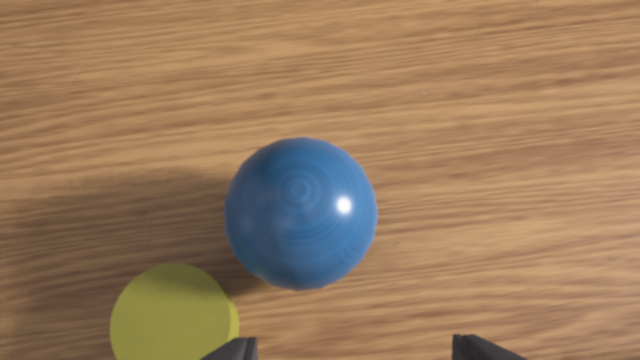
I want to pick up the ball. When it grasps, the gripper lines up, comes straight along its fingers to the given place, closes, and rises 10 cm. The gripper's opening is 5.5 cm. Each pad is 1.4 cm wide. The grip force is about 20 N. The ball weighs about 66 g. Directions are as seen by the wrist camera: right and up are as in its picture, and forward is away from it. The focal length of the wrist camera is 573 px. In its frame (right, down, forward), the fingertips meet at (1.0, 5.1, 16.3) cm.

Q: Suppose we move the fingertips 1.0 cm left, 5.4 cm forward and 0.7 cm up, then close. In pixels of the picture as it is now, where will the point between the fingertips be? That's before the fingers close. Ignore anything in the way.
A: (320, 293)

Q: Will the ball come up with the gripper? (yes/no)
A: no

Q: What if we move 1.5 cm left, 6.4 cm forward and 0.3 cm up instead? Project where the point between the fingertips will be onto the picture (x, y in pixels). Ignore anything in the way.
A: (308, 300)

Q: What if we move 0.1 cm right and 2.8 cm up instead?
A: (359, 258)

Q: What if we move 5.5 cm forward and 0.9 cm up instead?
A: (345, 290)

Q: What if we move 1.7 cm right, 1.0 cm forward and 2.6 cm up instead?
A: (409, 261)

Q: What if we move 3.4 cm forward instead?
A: (348, 326)
